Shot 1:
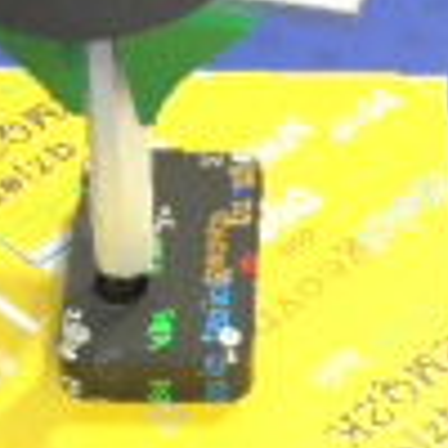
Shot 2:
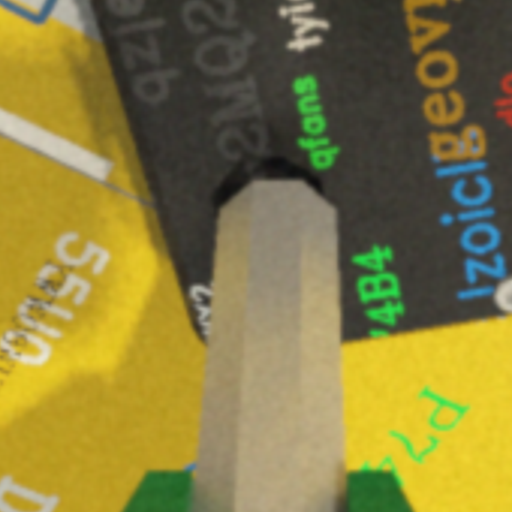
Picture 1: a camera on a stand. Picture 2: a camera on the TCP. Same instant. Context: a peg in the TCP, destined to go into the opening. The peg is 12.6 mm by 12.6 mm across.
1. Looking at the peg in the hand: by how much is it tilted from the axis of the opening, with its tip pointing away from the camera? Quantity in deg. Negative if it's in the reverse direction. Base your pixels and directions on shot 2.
0
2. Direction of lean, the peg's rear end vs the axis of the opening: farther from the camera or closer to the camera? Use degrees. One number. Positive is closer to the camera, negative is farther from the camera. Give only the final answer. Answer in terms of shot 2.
0
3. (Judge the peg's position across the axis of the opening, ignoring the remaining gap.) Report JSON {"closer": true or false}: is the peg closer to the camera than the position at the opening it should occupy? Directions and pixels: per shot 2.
{"closer": true}
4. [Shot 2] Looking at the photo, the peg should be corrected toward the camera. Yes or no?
No
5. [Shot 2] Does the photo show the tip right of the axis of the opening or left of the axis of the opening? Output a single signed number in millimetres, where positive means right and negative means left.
1.0
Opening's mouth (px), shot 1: (120, 285)
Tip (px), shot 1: (125, 257)
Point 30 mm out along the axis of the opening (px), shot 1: (113, 188)
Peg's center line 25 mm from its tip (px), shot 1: (119, 175)
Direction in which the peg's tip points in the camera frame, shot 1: [-0.02, 0.72, 0.69]
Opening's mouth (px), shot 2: (269, 207)
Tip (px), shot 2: (277, 230)
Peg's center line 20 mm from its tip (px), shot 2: (275, 341)
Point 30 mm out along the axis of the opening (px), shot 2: (264, 370)
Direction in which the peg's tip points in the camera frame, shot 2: [0.00, -0.53, 0.85]
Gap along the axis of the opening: 7.6 mm
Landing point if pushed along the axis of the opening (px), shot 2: (278, 194)
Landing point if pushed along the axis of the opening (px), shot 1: (127, 280)
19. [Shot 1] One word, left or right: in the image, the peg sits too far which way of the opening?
right
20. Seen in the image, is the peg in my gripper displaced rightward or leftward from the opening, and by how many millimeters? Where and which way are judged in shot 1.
Rightward, 1.6 mm
